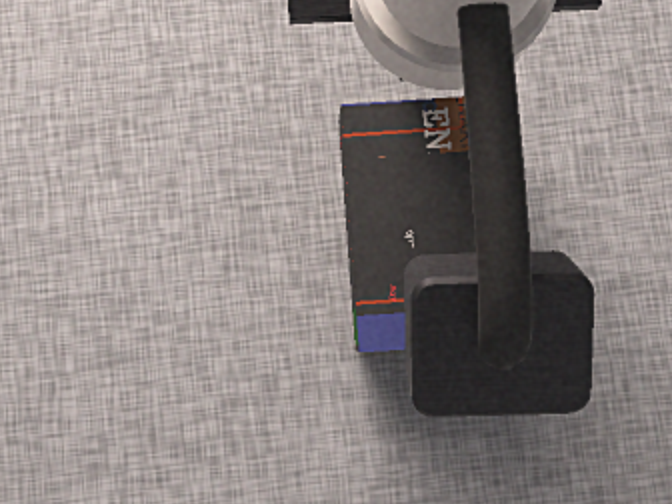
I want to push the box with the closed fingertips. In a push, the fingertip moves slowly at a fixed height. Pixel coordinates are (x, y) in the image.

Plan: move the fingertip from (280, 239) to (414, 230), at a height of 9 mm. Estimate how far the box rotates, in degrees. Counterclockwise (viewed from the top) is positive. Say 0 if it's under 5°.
0
